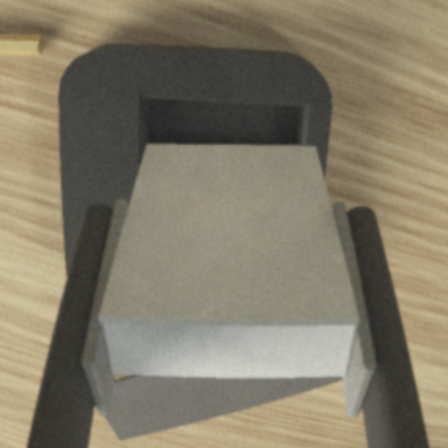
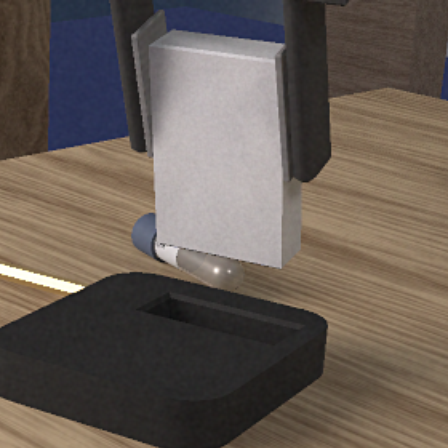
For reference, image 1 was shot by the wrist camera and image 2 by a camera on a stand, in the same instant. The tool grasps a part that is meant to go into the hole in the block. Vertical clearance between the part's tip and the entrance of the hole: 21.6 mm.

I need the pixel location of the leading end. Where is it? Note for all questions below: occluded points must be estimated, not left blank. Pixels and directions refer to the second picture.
x=228, y=247
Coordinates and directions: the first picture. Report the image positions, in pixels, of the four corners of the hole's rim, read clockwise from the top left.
x=143, y=99, x=305, y=107, x=299, y=168, x=143, y=160
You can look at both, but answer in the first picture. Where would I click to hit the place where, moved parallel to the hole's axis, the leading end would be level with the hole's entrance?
x=231, y=142
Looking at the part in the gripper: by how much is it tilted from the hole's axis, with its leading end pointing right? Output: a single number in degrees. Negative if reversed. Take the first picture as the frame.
0
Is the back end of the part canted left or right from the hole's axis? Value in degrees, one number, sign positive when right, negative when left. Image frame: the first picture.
0
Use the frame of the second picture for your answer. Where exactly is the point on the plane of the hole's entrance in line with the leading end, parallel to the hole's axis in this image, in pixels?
x=222, y=321
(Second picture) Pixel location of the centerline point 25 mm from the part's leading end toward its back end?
x=227, y=163
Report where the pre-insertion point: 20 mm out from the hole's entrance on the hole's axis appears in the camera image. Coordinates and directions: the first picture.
x=221, y=156
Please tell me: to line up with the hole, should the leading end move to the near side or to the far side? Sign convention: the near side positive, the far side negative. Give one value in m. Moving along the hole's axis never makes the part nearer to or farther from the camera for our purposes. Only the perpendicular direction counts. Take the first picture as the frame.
0.002
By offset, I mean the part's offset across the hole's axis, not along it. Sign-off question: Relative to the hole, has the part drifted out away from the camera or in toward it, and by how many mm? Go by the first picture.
Out away from the camera, 2 mm
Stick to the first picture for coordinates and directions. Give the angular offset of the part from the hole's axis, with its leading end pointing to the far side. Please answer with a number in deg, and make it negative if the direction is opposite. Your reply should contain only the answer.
-10
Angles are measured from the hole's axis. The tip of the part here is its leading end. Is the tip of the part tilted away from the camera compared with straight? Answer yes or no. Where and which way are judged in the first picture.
no
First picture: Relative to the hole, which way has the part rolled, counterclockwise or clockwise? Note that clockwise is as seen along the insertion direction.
Counterclockwise
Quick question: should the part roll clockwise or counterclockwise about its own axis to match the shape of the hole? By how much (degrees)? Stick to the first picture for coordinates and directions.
Clockwise, 3°
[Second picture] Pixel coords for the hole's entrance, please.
x=219, y=317
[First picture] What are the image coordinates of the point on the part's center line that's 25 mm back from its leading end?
x=230, y=230
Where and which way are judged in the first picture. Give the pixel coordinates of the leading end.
x=230, y=168
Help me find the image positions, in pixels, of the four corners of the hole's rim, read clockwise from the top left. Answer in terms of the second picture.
x=141, y=309, x=170, y=293, x=299, y=325, x=272, y=343
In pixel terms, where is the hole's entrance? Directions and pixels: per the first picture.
x=222, y=134
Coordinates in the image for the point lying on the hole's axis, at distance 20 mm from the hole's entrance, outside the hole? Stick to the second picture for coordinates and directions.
x=224, y=249
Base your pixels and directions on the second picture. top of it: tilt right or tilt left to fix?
right
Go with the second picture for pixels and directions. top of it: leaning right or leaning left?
left
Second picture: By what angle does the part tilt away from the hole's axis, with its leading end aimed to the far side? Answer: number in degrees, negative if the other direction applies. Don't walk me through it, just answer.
9
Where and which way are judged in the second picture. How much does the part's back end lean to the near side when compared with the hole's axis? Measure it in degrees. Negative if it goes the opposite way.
9
